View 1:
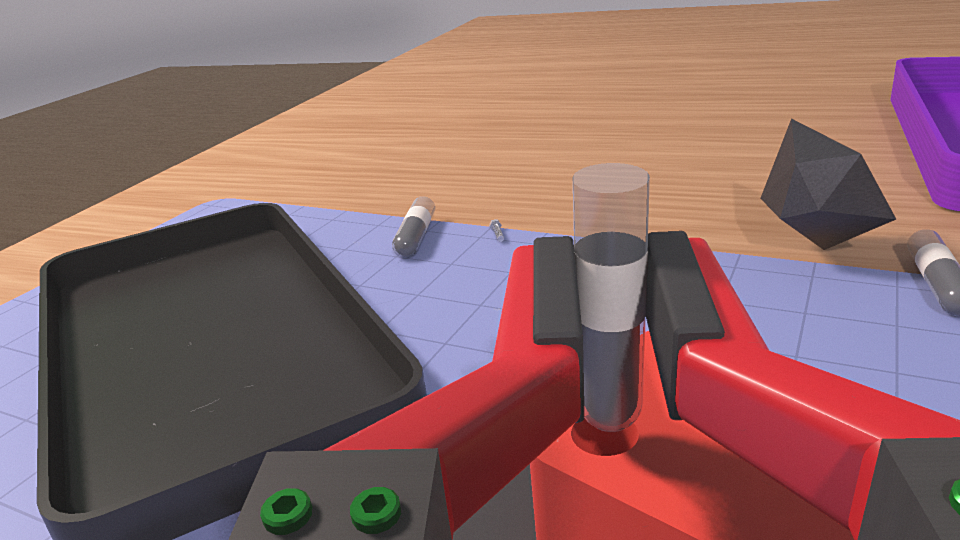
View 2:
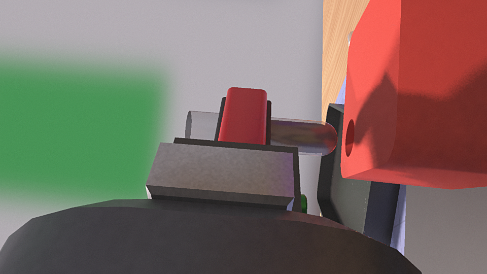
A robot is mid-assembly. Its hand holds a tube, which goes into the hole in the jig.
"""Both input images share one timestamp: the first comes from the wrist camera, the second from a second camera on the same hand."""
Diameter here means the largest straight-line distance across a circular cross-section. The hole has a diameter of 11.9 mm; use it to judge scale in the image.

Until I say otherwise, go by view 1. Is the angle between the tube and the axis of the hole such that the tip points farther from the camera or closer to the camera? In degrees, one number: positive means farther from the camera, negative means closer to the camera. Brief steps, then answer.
Tip at (610, 423)
30 mm back along its center line: (610, 272)
If it were straight, that would be at (606, 267)
The difference has a component of 4.2 px closer to the camera
At about 3.03 px/mm, that's 4.2 / 3.03 = 1.4 mm
Its back end leans asin(1.4 / 30) = 3° that way, so its tip points farther from the camera
So: 3

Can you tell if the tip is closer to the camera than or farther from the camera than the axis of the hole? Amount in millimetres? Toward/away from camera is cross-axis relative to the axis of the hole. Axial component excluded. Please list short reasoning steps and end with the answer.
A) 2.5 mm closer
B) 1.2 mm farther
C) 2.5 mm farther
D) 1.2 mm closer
View 1: tip at (610, 423), hole at (604, 433)
View 2: tip at (336, 140), hole at (349, 137)
Let g be the gap along the axis, d the offset away from view 1's camera, and s the offset to the right in view 1
s ≈ 1.1 mm
In view 1 it looks 1.7 mm out along the axis: 0.77 g + 0.64 d = 1.7
In view 2 it looks 1.0 mm across the axis (down is positive): -0.7 d - 0.71 s = 1.0
Solving: g = 4.3 mm, d = -2.5 mm
So: A

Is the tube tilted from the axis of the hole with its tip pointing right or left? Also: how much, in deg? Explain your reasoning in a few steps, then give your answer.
Tip at (610, 423)
30 mm back along its center line: (610, 272)
If it were straight, that would be at (606, 267)
The difference has a component of 3.5 px right
At about 6.66 px/mm, that's 3.5 / 6.66 = 0.5 mm
Its back end leans asin(0.5 / 30) = 1° that way, so its tip points left
So: 1° left

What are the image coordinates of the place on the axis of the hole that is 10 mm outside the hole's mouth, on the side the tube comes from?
(603, 387)

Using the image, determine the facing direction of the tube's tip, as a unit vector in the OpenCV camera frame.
[0.08, 0.87, 0.49]

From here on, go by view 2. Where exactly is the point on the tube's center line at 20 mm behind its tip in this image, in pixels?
(271, 134)

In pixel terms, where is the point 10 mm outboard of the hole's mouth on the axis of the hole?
(317, 134)

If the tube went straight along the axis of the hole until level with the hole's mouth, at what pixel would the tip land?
(351, 141)

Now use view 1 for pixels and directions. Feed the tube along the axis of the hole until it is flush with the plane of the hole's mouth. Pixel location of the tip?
(610, 442)

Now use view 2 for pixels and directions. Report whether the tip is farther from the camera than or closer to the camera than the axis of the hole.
Closer

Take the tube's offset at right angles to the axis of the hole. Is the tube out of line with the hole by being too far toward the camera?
Yes
